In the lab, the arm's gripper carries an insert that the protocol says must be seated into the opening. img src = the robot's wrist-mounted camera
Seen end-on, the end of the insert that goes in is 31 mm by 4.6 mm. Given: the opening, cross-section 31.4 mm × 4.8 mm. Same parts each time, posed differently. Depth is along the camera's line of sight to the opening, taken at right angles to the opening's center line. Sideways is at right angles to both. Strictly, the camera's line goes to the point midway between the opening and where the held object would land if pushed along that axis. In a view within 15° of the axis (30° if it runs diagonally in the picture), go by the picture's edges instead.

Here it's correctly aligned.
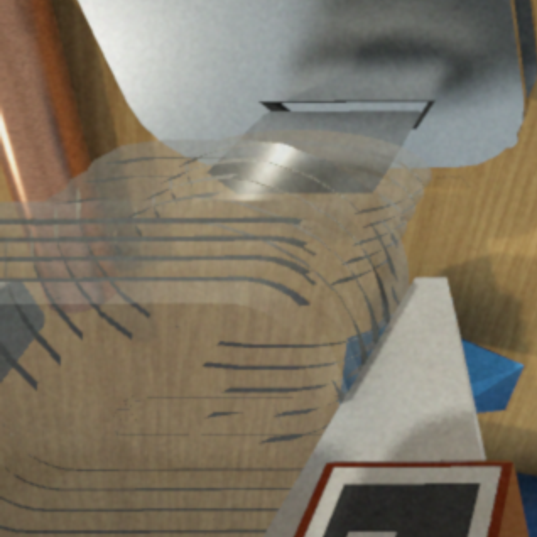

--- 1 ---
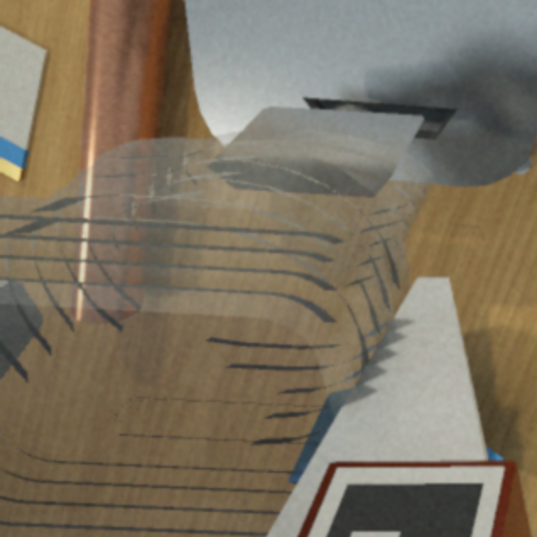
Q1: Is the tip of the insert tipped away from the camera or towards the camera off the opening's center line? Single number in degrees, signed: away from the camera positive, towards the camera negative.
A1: 3

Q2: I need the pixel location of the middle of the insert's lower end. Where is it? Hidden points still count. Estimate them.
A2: x=348, y=120

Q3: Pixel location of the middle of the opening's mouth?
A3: x=379, y=119

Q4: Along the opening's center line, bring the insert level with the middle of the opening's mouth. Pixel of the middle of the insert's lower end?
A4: x=368, y=113
